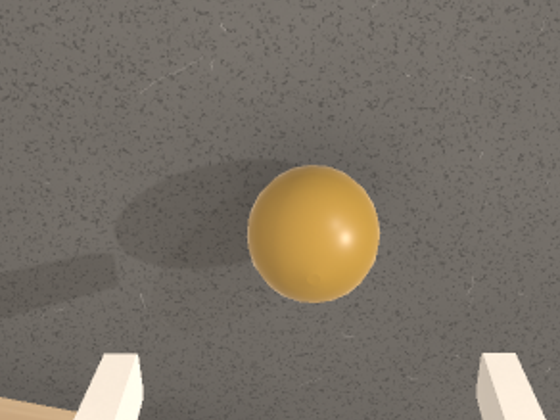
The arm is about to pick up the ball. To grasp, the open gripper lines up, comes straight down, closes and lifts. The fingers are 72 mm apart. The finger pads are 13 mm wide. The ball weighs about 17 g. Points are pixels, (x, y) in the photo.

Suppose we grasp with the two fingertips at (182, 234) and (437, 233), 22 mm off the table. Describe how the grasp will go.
It's held firmly, and lifts cleanly.
